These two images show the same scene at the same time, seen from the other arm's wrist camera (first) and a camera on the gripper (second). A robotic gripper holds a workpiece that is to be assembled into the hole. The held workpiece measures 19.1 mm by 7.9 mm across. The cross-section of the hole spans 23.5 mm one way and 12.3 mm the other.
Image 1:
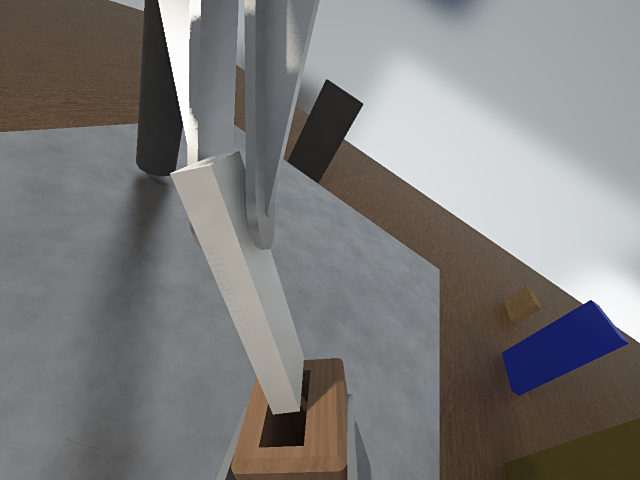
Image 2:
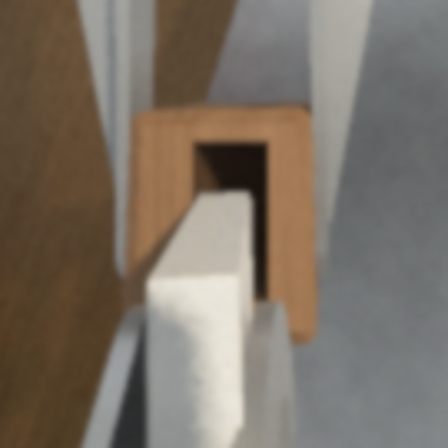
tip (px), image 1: x=290, y=383
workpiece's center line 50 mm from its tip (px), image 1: x=239, y=243
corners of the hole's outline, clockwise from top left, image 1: x=274, y=372, x=310, y=370, x=303, y=445, x=258, y=447
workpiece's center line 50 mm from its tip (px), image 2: x=208, y=343
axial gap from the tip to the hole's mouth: 2.1 mm
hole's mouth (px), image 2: x=230, y=219
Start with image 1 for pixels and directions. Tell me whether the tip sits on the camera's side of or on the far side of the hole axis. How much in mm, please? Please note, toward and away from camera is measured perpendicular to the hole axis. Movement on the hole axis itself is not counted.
far side, 4.9 mm
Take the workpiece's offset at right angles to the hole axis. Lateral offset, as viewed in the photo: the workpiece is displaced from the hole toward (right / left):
Right
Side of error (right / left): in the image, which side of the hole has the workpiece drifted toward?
Right
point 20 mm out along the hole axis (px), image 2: x=216, y=239
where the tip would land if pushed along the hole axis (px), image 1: x=291, y=387
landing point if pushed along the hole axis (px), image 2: x=227, y=257
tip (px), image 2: x=226, y=260
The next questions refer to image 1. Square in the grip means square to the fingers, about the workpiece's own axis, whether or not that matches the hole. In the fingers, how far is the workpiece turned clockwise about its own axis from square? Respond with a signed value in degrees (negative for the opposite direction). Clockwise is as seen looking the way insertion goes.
0
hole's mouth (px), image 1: x=287, y=404
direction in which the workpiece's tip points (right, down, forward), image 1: [0.20, 0.89, 0.41]
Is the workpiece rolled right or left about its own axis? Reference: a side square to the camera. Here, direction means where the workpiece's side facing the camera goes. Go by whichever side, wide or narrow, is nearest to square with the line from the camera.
left
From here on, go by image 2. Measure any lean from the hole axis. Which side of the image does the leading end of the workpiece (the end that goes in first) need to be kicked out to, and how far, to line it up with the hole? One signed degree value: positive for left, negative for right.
-4°
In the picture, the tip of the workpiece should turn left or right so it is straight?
right
